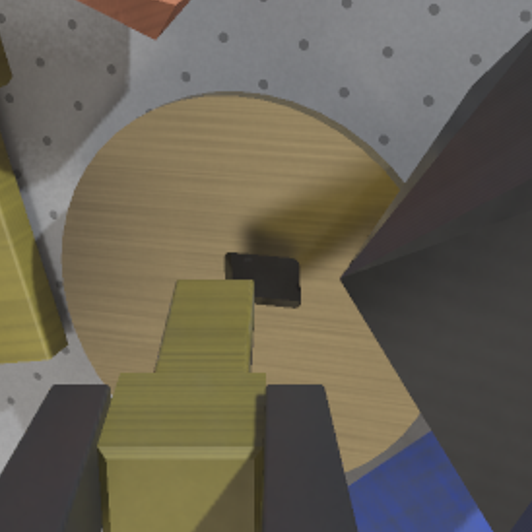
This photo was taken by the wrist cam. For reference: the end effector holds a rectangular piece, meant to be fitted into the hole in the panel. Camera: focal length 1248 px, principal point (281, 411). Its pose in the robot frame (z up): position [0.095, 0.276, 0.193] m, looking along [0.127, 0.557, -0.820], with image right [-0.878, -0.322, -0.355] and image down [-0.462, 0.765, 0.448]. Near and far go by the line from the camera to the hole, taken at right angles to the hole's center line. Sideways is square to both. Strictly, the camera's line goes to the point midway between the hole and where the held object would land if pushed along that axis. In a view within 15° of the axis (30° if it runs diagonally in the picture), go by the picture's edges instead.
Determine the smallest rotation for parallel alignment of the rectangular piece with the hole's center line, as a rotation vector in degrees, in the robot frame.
[-12, 18, 0]

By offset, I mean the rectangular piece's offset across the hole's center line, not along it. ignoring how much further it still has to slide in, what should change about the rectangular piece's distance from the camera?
make it closer

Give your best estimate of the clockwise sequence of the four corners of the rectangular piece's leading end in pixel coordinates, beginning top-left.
(175, 279), (254, 279), (254, 325), (177, 325)

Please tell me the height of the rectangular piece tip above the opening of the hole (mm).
11.7 mm

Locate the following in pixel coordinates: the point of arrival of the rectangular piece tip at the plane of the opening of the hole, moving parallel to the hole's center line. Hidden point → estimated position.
(243, 275)

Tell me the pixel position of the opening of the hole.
(262, 280)

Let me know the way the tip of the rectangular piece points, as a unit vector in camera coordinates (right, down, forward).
[0.00, -0.41, 0.91]

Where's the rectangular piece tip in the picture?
(215, 302)

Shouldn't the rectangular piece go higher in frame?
No

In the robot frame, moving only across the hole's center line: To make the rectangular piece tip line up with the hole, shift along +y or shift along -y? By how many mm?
-y, 0.9 mm

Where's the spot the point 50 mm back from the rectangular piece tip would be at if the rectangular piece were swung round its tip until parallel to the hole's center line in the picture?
(54, 454)

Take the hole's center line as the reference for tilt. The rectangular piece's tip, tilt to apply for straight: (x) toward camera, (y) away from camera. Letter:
x
